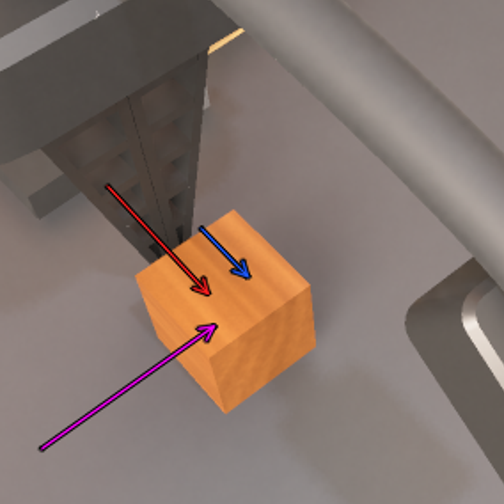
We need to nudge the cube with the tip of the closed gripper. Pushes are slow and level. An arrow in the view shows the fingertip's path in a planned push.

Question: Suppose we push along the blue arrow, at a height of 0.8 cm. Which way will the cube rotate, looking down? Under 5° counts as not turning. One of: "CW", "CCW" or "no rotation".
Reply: CW
